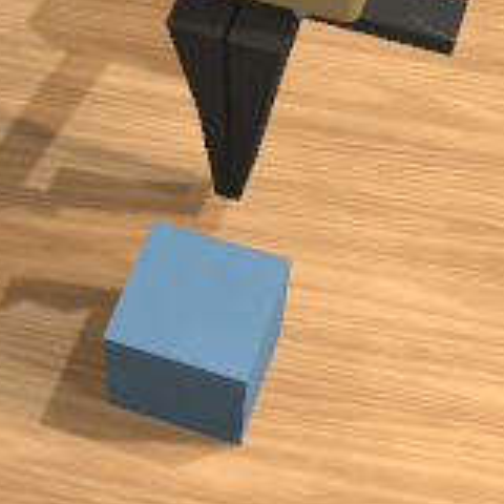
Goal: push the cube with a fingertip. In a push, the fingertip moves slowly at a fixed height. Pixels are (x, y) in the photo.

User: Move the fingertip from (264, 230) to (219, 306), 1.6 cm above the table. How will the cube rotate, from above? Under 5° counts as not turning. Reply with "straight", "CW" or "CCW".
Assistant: straight
